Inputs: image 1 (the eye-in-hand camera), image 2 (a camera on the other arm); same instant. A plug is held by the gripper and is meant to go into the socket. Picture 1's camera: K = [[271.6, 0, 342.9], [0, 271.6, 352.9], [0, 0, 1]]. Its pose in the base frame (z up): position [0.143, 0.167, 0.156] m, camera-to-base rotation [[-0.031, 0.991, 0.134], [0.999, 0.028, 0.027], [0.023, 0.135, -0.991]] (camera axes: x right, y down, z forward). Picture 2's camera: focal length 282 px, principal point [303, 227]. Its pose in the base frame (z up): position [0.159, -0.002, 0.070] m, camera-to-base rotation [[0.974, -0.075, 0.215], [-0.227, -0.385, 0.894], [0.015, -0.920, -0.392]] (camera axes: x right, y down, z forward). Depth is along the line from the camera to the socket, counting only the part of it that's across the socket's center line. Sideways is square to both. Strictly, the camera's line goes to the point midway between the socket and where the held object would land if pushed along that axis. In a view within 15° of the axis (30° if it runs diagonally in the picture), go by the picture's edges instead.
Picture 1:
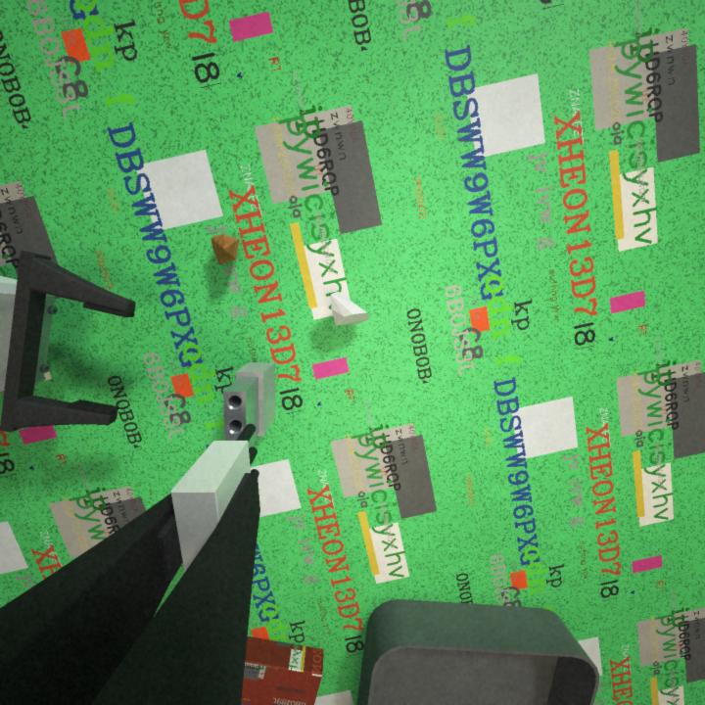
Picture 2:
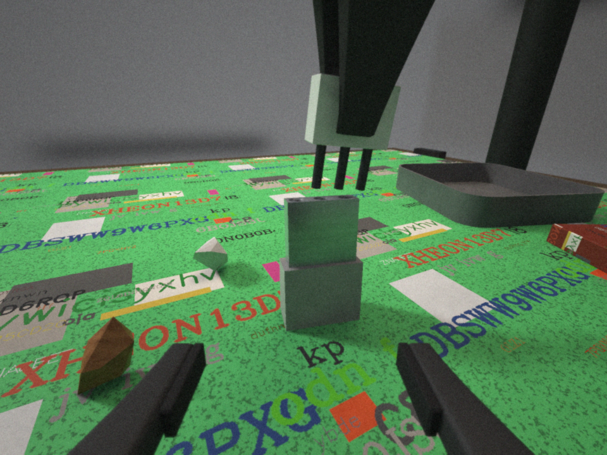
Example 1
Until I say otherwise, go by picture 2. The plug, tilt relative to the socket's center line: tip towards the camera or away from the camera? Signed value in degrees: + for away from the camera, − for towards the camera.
4.5
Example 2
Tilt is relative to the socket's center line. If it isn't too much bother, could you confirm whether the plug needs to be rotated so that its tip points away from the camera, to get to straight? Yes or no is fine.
No
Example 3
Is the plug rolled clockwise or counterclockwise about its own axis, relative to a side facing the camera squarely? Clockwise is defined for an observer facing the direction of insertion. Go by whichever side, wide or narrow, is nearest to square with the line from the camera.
counterclockwise
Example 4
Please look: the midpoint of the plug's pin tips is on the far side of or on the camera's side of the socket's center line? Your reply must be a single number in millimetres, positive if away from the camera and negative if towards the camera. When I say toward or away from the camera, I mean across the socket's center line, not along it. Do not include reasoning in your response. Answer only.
11.7
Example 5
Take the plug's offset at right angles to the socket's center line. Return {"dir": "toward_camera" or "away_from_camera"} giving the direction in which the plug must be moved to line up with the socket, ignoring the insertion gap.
{"dir": "toward_camera"}
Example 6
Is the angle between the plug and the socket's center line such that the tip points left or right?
left
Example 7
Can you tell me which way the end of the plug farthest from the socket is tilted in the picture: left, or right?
Right
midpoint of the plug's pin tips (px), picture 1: [252, 451]
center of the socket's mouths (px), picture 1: [235, 426]
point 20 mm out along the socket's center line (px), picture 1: [221, 446]
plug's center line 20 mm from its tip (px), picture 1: [236, 479]
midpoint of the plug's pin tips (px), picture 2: [338, 188]
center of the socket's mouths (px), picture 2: [321, 198]
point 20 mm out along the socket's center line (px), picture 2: [321, 154]
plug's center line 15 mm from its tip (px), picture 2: [343, 158]
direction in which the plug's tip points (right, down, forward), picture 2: [-0.11, 0.91, 0.39]
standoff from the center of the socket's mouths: 2.7 mm
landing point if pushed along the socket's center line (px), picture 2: [338, 193]
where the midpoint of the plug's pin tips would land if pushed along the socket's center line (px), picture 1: [253, 448]
